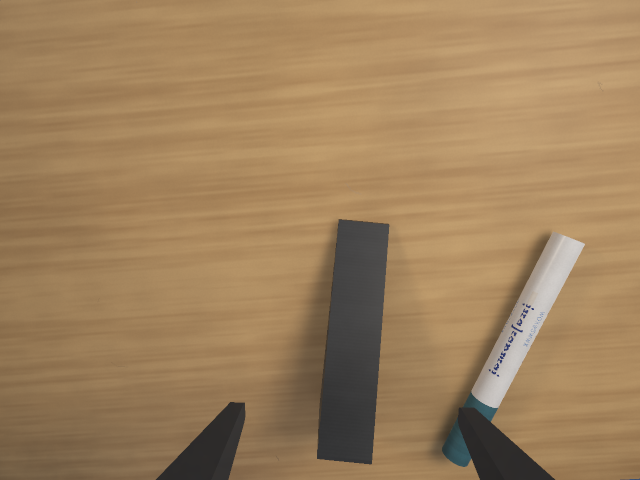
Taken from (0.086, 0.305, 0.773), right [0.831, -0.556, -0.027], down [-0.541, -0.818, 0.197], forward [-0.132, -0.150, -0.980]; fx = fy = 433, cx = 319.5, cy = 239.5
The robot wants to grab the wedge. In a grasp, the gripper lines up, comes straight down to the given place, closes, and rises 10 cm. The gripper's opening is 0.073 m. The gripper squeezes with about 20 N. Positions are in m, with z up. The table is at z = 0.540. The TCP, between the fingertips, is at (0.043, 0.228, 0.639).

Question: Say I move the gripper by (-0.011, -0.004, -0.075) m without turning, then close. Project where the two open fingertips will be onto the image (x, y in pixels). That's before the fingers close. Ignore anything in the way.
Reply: (260, 342) and (401, 344)

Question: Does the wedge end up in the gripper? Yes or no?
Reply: Yes
